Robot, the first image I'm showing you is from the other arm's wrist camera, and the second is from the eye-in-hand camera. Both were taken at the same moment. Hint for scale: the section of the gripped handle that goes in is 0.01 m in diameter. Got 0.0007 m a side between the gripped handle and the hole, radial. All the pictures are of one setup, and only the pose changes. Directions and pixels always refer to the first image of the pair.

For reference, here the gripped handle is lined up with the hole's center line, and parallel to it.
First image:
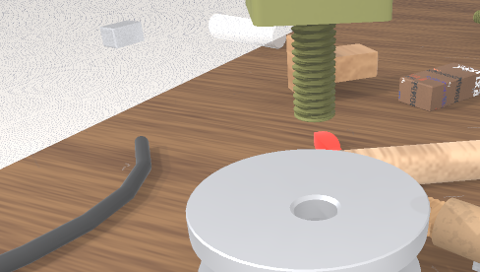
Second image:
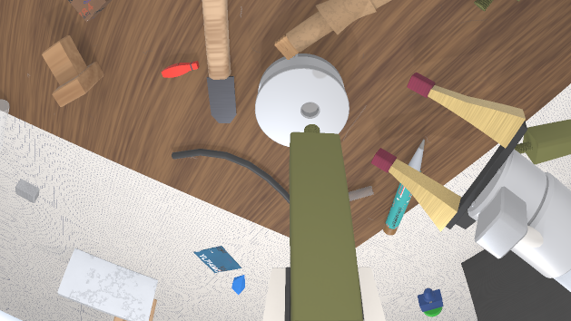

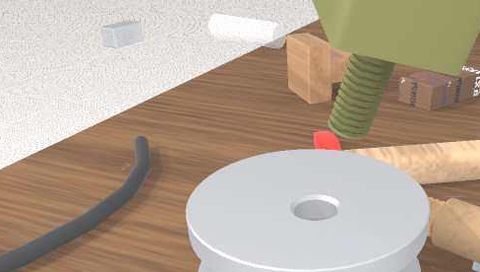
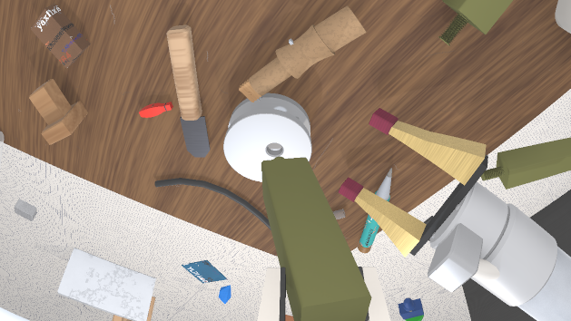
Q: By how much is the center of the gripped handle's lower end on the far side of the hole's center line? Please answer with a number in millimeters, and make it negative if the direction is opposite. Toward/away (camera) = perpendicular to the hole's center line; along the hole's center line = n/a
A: -2.5
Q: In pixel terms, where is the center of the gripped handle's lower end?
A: (347, 128)
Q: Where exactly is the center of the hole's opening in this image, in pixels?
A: (315, 207)
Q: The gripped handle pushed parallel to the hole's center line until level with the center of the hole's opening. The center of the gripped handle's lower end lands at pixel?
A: (345, 212)
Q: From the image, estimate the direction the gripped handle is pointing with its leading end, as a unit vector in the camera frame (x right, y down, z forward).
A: [-0.28, 0.72, 0.63]

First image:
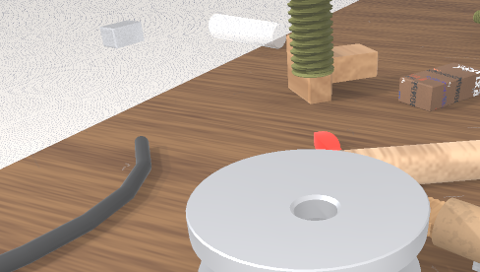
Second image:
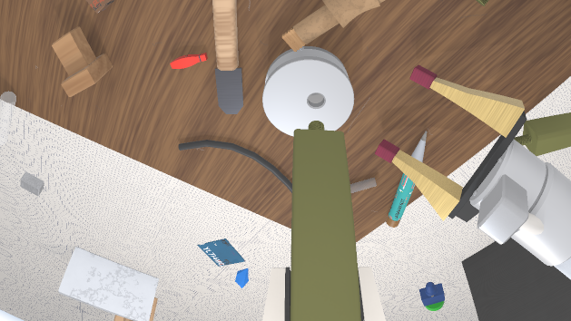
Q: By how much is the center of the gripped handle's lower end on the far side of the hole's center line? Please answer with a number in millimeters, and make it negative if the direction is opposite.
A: 2.0
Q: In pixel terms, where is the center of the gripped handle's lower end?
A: (313, 72)
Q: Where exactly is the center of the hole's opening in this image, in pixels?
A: (315, 207)
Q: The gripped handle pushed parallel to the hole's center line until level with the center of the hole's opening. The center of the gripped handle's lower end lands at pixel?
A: (314, 203)
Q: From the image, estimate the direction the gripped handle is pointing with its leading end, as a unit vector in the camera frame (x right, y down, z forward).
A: [0.04, 0.84, 0.53]

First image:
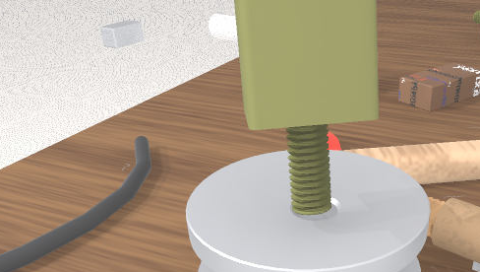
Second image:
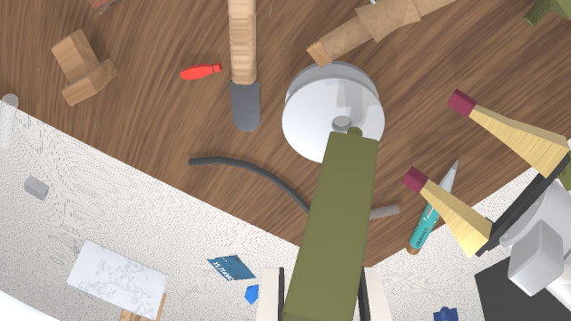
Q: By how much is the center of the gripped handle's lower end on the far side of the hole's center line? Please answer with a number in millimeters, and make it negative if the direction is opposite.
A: -8.2
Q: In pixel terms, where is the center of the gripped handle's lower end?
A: (311, 208)
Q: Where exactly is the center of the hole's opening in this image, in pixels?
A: (315, 207)
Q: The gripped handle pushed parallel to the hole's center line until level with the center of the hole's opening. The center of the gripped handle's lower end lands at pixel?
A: (312, 223)
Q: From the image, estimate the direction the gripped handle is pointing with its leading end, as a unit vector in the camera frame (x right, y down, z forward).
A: [0.05, 0.92, 0.40]

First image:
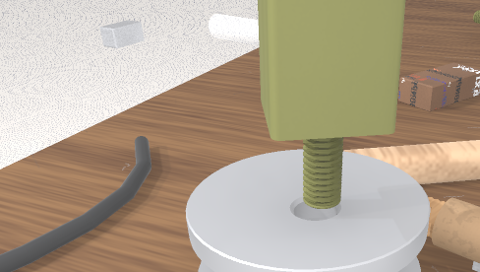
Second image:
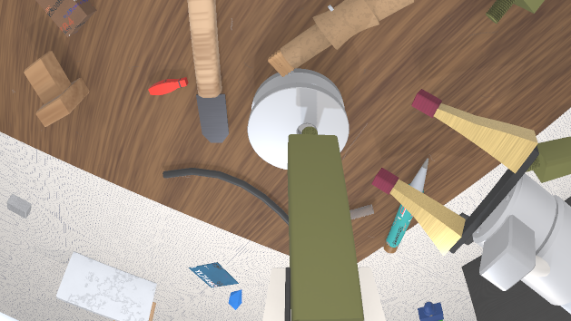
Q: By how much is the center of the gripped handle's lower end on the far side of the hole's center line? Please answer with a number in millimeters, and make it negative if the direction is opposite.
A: -1.2
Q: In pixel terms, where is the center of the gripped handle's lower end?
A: (321, 200)
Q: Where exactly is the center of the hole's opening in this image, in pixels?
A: (315, 207)
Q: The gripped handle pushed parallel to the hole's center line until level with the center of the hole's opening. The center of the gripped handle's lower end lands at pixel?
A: (321, 209)
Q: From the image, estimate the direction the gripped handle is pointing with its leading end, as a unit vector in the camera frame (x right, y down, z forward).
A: [-0.01, 0.83, 0.56]
